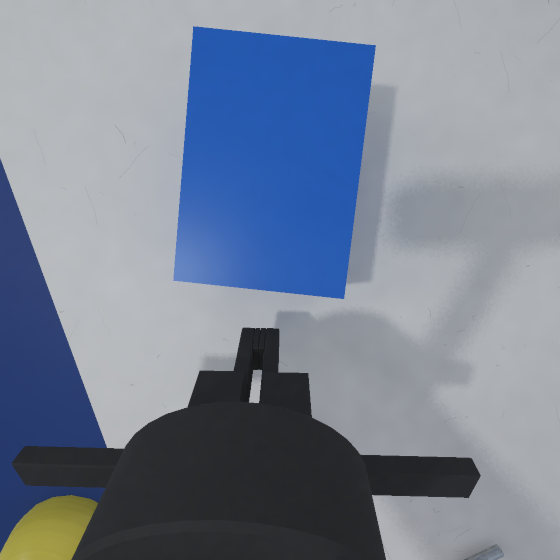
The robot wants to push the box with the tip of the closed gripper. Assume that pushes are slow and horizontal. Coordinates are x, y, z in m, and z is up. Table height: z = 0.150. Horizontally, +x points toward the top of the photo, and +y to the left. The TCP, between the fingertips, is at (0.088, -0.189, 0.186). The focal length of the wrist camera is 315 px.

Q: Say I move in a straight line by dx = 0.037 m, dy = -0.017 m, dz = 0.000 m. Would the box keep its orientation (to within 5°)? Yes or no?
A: No

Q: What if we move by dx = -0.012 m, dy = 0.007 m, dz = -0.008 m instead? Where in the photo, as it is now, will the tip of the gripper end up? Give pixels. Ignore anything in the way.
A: (248, 356)
